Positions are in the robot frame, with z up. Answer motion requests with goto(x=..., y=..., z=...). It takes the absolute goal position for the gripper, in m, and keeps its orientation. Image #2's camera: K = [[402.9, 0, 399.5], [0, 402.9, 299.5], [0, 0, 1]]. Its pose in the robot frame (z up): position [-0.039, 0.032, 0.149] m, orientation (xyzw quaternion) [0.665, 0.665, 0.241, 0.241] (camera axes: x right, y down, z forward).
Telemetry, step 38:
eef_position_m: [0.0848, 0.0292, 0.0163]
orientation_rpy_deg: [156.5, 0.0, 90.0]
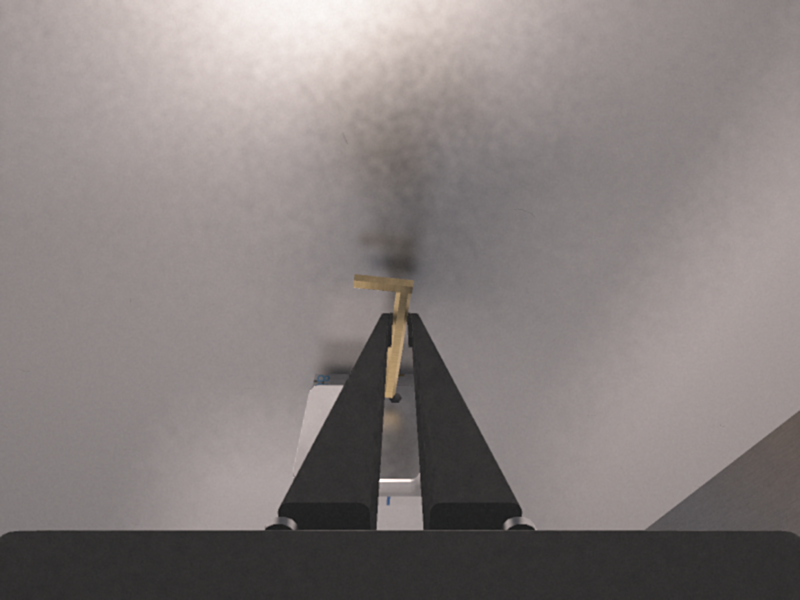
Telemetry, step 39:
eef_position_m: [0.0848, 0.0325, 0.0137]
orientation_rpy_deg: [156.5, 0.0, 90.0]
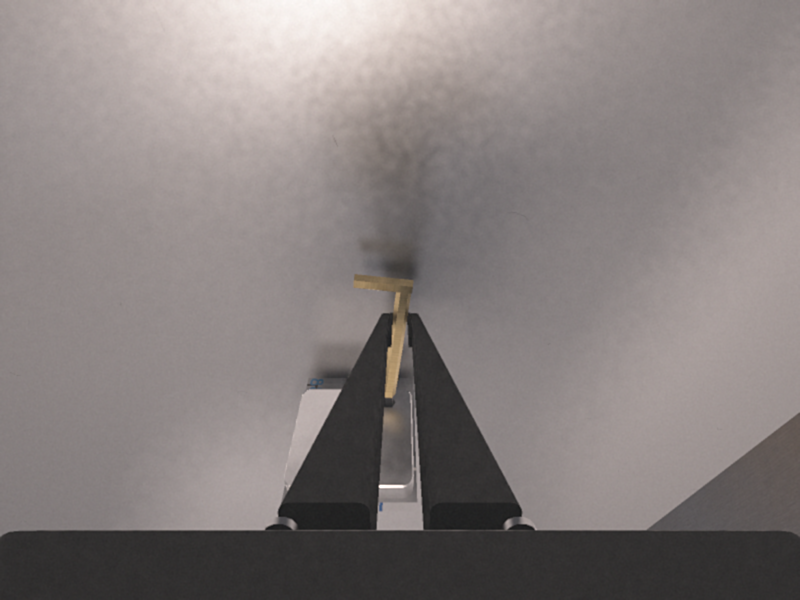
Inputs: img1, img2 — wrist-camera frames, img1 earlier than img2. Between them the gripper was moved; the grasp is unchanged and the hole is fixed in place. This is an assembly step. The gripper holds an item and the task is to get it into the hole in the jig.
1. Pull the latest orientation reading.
[156.5, 0.0, 90.0]
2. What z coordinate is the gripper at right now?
0.0137
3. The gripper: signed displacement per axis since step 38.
[0.0000, 0.0033, -0.0026]
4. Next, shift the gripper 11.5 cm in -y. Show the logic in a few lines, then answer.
Now at [0.0848, 0.0325, 0.0137]
Move by [0.0000, -0.1150, 0.0000]
x: 0.0848 + 0.0000 = 0.0848
y: 0.0325 - 0.1150 = -0.0825
z: 0.0137 + 0.0000 = 0.0137
Final answer: goto(x=0.0848, y=-0.0825, z=0.0137)
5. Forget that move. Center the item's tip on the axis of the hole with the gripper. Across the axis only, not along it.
goto(x=0.0848, y=0.0325, z=0.0136)
